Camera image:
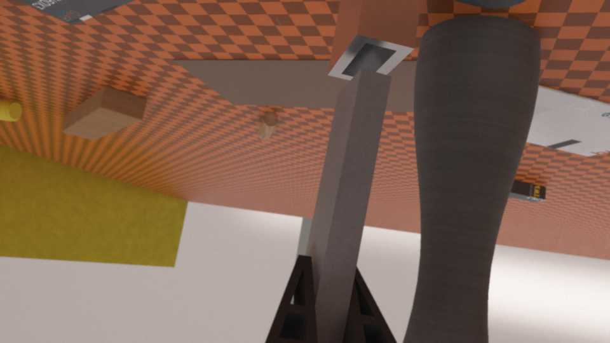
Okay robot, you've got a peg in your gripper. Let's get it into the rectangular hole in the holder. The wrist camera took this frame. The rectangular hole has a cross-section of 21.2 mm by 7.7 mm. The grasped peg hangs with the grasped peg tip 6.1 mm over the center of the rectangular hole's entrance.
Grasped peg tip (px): (362, 85)
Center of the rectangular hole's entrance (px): (366, 63)
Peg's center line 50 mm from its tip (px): (324, 283)
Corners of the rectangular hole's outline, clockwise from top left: (365, 42), (396, 50), (367, 80), (341, 73)
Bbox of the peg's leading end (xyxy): [338, 68, 391, 100]
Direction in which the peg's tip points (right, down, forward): [0.20, -0.97, 0.16]
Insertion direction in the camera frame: [0.16, -0.97, 0.18]
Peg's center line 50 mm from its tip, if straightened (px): (332, 285)
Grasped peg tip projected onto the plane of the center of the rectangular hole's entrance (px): (366, 63)

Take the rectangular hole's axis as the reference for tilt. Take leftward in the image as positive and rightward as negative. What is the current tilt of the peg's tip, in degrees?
-2°

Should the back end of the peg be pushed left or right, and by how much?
Right, 2°

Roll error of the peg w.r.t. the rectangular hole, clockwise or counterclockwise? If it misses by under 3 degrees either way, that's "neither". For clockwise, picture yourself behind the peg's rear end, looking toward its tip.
neither
